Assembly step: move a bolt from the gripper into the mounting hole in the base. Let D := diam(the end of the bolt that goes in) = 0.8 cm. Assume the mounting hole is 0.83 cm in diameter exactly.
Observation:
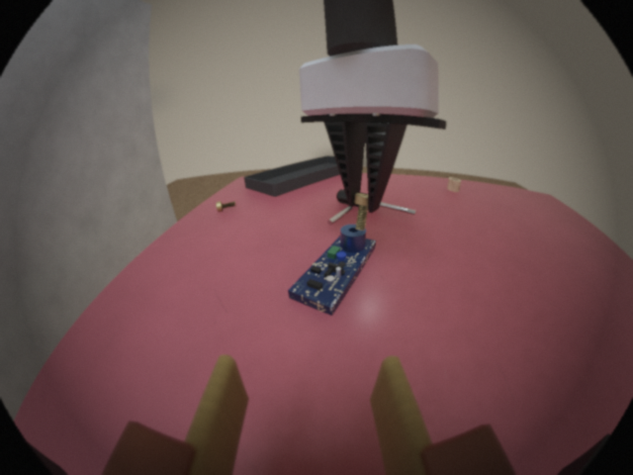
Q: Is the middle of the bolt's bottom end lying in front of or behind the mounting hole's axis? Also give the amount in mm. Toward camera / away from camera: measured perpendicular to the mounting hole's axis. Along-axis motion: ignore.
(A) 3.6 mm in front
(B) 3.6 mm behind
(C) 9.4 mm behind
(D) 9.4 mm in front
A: A

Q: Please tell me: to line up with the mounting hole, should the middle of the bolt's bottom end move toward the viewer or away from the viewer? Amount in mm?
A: 3.6 mm away

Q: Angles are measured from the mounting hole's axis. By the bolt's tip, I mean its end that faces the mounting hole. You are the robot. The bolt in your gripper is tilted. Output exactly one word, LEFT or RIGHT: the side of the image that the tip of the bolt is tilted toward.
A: LEFT

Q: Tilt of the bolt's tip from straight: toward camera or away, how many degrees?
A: Toward, 13°

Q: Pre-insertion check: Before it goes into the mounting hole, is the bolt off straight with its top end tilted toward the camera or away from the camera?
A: Its top end is tilted 13° away from the camera.

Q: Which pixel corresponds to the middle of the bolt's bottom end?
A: [360, 228]

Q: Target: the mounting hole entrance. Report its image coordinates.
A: [353, 229]

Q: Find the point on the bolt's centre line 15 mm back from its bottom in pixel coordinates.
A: [362, 210]

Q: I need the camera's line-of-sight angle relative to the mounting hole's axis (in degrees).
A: 61

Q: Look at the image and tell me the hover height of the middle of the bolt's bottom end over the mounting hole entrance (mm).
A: 3.1

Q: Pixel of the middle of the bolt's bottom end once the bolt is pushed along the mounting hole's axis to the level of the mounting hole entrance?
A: [359, 232]
